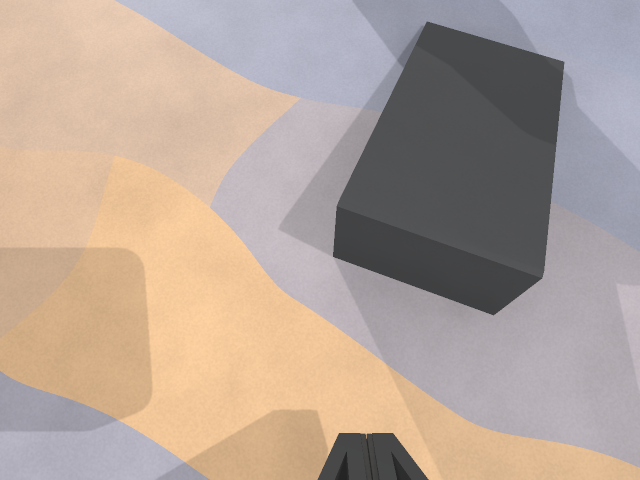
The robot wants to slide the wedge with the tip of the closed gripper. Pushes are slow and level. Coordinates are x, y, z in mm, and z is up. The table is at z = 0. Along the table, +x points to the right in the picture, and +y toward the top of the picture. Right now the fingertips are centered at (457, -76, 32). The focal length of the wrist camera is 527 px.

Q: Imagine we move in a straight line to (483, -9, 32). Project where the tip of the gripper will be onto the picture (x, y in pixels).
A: (455, 179)

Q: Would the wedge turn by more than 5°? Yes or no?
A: No
